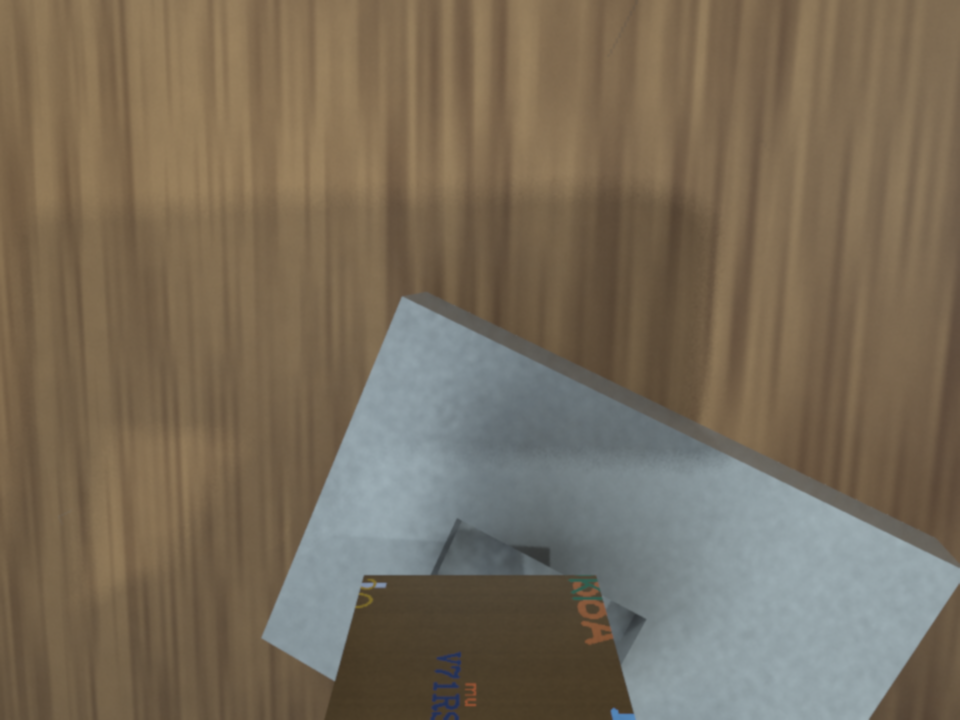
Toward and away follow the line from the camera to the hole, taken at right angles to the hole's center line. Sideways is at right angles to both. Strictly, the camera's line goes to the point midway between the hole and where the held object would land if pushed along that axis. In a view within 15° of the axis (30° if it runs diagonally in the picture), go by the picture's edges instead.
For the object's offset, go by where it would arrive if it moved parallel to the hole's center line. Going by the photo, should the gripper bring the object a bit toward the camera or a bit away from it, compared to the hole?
A bit away from the camera, 6 mm.

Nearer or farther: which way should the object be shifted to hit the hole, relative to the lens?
Farther

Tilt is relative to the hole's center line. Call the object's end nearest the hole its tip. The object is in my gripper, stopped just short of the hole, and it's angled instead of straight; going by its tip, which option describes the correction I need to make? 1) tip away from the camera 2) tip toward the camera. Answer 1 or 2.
1

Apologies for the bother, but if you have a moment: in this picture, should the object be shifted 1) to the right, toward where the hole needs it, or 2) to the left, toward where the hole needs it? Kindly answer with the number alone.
1

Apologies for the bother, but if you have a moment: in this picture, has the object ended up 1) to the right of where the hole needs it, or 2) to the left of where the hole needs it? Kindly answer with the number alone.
2

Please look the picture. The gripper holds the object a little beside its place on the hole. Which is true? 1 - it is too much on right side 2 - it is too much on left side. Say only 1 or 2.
2

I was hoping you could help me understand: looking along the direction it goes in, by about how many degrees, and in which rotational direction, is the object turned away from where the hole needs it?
23° counterclockwise

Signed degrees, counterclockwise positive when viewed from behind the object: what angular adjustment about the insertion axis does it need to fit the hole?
-23

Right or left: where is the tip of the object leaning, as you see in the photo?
left
